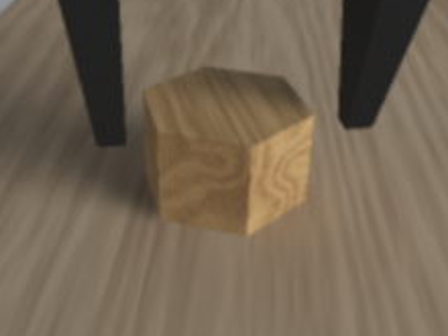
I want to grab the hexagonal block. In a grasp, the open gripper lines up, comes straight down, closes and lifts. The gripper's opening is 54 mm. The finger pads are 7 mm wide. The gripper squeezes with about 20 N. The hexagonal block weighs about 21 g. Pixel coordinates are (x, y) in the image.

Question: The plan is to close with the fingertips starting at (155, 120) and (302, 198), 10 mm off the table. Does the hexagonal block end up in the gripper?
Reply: Yes.
